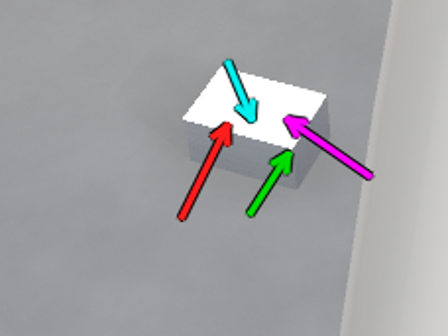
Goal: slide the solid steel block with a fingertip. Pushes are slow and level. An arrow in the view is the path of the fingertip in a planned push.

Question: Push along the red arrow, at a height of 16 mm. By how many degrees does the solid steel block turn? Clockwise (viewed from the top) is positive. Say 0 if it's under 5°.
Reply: 32

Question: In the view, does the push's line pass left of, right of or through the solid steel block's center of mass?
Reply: Left of it

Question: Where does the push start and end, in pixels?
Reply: From (181, 217) to (227, 125)
